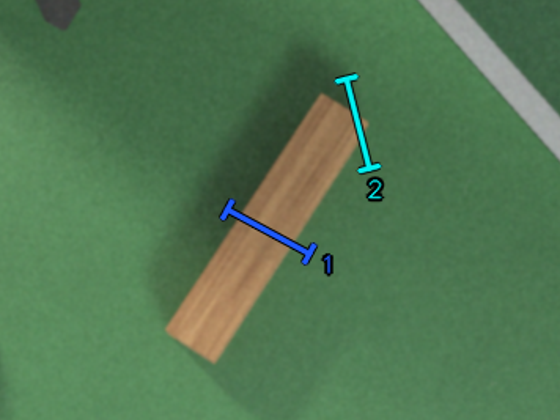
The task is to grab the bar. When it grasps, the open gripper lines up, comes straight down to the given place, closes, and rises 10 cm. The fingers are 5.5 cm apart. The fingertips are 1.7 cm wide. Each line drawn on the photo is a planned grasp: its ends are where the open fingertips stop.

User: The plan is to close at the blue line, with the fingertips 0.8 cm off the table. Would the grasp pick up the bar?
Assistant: Yes.
